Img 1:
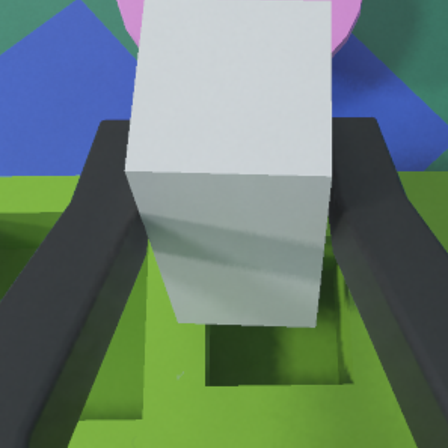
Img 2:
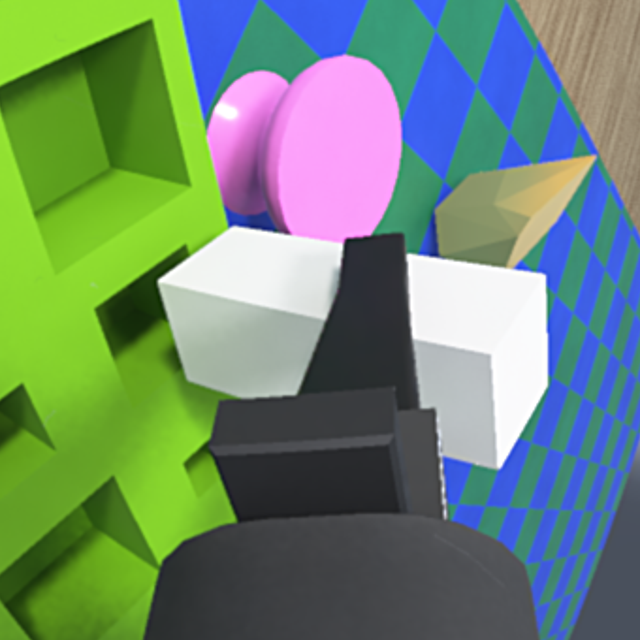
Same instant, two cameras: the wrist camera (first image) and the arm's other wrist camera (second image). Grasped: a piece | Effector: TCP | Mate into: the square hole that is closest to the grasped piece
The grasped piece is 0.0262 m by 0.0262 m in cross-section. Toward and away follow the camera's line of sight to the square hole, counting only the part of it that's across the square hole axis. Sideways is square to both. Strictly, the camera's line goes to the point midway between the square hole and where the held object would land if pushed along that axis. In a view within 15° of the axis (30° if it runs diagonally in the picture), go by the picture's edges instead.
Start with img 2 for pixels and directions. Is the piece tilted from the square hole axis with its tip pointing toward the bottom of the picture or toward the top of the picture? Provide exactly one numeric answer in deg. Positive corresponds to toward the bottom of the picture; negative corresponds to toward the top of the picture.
+5
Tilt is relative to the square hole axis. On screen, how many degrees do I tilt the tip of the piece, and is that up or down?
5°, up
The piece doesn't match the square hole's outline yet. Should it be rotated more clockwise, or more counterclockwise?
It should be rotated more counterclockwise.
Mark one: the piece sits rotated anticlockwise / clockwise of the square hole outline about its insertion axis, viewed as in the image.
clockwise
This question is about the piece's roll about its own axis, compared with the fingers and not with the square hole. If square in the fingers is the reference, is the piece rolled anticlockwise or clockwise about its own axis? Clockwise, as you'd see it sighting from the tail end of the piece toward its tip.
clockwise
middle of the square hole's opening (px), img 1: (277, 308)
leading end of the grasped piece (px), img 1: (249, 257)
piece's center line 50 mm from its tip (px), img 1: (239, 156)
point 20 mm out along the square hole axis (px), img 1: (280, 288)
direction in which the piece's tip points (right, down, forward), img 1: [0.03, 0.54, 0.84]
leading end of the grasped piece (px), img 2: (210, 302)
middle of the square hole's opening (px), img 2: (158, 326)
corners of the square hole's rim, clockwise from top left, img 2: (93, 308), (186, 243), (214, 341), (132, 409)
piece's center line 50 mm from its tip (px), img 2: (402, 346)
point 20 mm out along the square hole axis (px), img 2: (217, 350)
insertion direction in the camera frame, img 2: [-0.84, -0.18, 0.52]
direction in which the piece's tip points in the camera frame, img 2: [-0.87, -0.11, 0.47]
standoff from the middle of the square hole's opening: 12 mm
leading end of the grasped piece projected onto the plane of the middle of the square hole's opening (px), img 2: (174, 289)
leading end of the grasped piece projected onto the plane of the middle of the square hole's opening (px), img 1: (248, 271)
